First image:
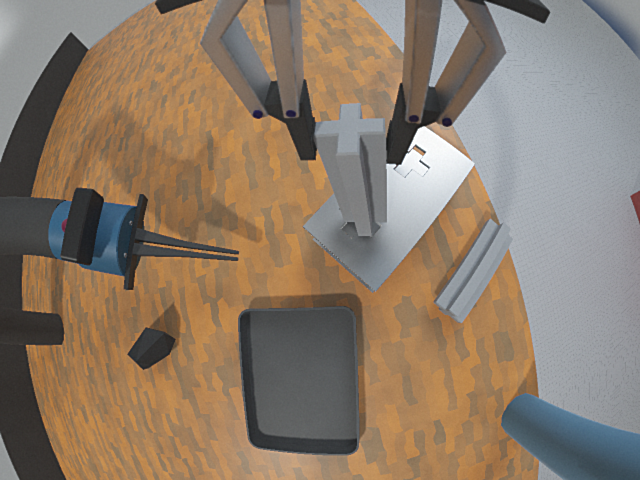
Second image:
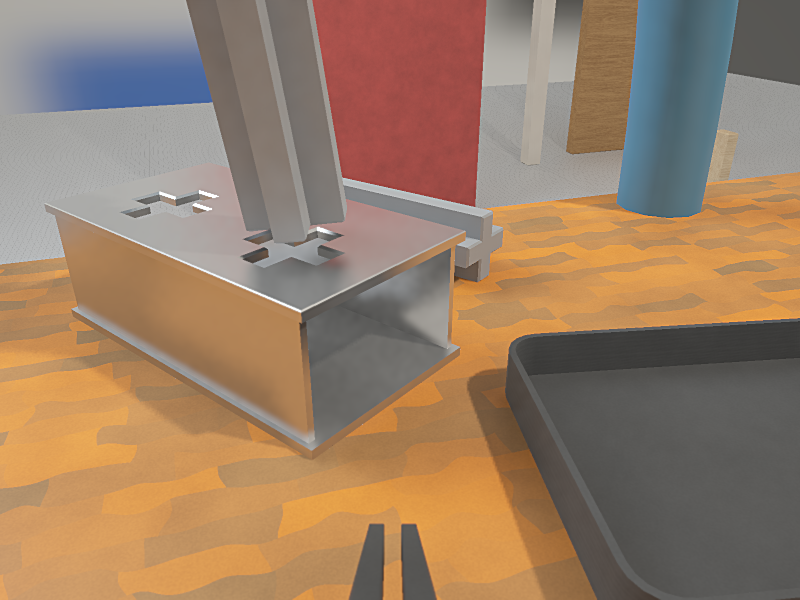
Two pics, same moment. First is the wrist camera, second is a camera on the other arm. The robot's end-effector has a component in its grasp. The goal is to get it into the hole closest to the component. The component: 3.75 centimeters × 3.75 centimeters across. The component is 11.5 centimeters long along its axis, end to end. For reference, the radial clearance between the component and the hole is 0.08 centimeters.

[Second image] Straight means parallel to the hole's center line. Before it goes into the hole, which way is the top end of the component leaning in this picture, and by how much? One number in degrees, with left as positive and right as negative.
7°
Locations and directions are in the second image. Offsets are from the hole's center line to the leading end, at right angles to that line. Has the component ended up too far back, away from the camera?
Yes
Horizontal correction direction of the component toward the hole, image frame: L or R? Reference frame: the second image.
L
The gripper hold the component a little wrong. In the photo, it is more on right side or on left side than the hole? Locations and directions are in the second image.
Right side
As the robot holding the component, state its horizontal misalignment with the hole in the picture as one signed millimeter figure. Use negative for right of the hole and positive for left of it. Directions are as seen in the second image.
-2.7 mm
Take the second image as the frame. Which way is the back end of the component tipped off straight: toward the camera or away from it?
The back end is tipped toward the camera.
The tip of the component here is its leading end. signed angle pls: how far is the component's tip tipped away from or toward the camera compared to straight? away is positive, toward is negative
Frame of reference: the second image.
+4°
